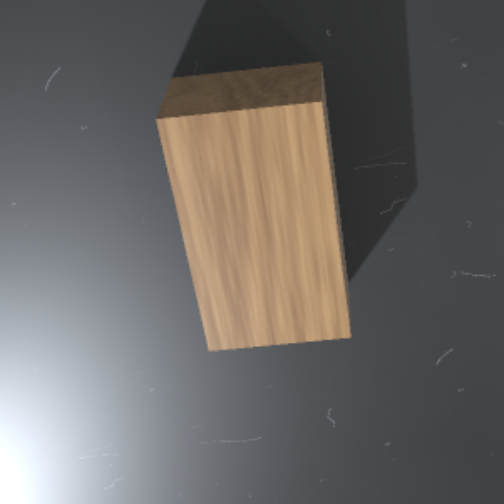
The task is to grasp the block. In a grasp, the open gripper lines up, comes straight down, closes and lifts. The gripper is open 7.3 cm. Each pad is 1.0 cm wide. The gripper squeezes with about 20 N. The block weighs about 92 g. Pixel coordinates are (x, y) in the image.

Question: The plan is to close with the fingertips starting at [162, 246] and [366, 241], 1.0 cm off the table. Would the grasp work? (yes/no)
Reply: yes
